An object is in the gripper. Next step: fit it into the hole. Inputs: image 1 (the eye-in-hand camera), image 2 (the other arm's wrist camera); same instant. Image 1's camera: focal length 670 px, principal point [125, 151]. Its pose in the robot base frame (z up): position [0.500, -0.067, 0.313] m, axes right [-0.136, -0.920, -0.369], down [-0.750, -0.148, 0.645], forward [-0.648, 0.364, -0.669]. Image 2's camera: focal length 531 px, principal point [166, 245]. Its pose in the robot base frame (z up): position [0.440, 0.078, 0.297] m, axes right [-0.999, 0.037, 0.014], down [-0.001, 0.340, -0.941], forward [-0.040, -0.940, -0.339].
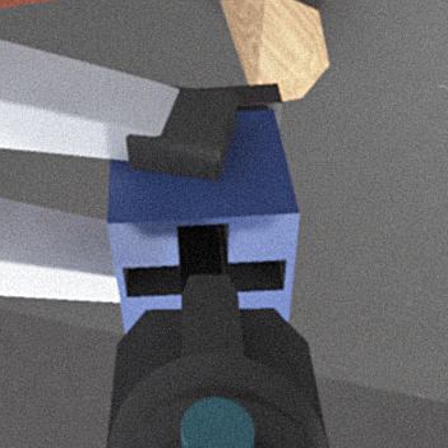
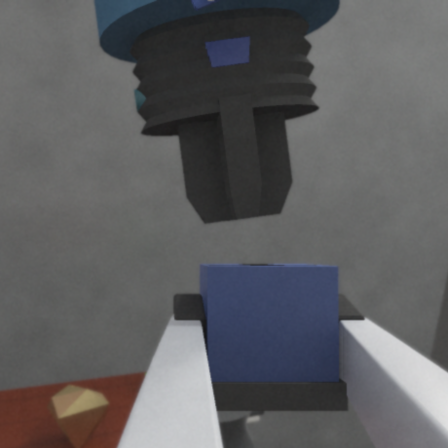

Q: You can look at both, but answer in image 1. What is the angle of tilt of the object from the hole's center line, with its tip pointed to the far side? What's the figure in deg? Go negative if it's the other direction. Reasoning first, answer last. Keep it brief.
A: Tip at [209, 320]
10 mm back along its center line: [212, 378]
If it were straight, that would be at [215, 384]
The difference has a component of 5.2 px to the near side
At about 3.98 px/mm, that's 5.2 / 3.98 = 1.3 mm
Its tail end leans asin(1.3 / 10) = 7° that way, so its tip points to the far side
So: +7
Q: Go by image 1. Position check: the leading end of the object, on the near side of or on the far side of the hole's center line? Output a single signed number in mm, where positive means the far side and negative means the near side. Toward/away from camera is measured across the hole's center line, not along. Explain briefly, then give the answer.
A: Image 1: tip at [209, 320], hole at [204, 279]
Image 2: tip at [241, 219], hole at [261, 265]
Let g be the gap along the axis, d the offset away from image 1's camera, and s the offset to the right in image 1
s ≈ 0.3 mm
In image 1 it looks 6.0 mm out along the axis: 0.79 g + 0.62 d = 6.0
In image 2 it looks -4.7 mm across the axis (right is positive): 0.98 d - 0.21 s = -4.7
Solving: g = 11.3 mm, d = -4.7 mm
So: -4.7
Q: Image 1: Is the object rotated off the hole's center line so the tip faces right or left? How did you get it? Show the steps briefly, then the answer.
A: Tip at [209, 320]
10 mm back along its center line: [212, 378]
If it were straight, that would be at [215, 384]
The difference has a component of 2.8 px left
At about 7.54 px/mm, that's 2.8 / 7.54 = 0.4 mm
Its tail end leans asin(0.4 / 10) = 2° that way, so its tip points right
So: right
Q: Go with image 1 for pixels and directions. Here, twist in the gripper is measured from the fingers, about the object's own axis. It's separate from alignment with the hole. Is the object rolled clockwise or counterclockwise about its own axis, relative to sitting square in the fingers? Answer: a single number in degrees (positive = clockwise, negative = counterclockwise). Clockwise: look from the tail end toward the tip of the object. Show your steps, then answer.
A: Across its tip, its midline runs from [147, 321] to [273, 320]
Square in the fingers, that would run from [147, 321] to [273, 320]
So it's rolled about 0°
So: 0
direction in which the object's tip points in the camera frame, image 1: [0.07, -0.55, 0.83]
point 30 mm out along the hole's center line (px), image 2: [260, 143]
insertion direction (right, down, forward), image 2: [0.00, 1.00, -0.02]
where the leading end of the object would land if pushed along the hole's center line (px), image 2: [242, 264]
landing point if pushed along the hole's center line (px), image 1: [204, 260]
